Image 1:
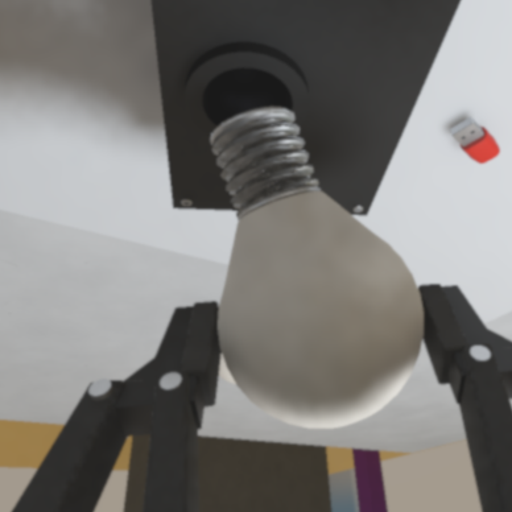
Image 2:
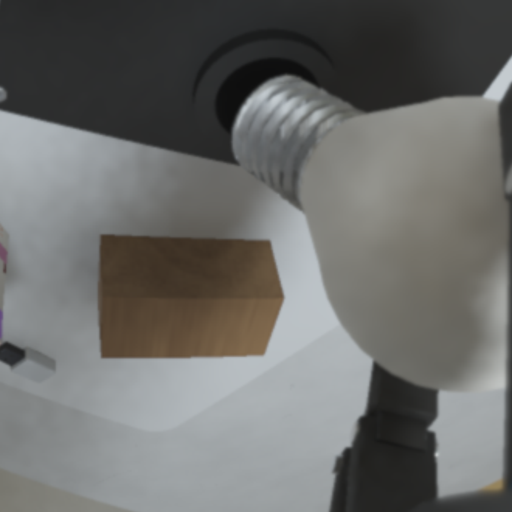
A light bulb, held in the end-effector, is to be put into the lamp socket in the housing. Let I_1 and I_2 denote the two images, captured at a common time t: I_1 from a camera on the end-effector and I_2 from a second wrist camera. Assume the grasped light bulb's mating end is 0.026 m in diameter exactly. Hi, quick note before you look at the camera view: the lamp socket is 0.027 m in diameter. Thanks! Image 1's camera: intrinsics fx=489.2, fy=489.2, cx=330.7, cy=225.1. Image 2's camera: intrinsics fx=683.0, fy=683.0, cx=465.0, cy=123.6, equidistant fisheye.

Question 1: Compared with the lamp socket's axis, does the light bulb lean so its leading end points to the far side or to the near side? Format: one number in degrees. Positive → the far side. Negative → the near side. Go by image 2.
5
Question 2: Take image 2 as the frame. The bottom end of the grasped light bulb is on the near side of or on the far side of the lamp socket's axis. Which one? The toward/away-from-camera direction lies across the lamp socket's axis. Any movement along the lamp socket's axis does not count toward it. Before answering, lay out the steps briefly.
Image 2: leading end at (273, 124), lamp socket at (268, 102)
Image 1: leading end at (251, 126), lamp socket at (248, 104)
Let g be the gap along the axis, d the offset away from image 2's camera, and s the offset to the right in image 2
s ≈ 0.1 mm
In image 2 it looks 5.5 mm out along the axis: 0.63 g + 0.77 d = 5.5
In image 1 it looks 0.9 mm across the axis (right is positive): -0.85 d + 0.53 s = 0.9
Solving: g = 9.9 mm, d = -1.0 mm
Answer: near side
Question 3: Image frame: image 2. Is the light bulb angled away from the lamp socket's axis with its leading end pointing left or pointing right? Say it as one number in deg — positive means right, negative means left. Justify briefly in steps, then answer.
Leading end at (273, 124)
50 mm back along its center line: (431, 223)
If it were straight, that would be at (321, 295)
The difference has a component of 127.1 px right
At about 5.21 px/mm, that's 127.1 / 5.21 = 24.4 mm
Its back end leans asin(24.4 / 50) = 29° that way, so its leading end points left
Answer: -29
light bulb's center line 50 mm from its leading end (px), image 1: (310, 289)
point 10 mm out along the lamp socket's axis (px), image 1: (248, 128)
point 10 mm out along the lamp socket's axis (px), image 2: (274, 128)
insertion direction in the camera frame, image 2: [-0.37, -0.64, 0.68]
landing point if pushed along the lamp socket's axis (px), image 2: (267, 99)
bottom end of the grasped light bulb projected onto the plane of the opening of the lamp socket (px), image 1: (251, 103)
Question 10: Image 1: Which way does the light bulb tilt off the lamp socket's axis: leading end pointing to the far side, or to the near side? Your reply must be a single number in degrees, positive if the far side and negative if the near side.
-24
